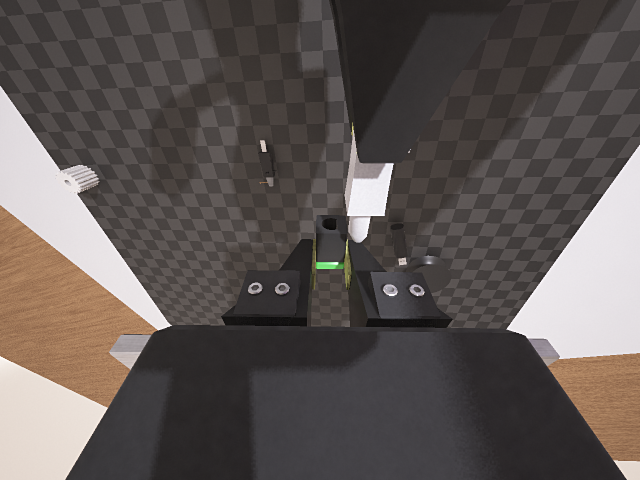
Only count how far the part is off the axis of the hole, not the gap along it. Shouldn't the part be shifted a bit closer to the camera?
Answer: No
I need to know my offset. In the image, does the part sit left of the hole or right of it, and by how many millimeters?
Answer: Right of it, 11.9 mm
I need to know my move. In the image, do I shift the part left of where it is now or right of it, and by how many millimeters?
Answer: Left of it, 11.9 mm
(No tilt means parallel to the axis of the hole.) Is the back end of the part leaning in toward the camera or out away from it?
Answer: toward
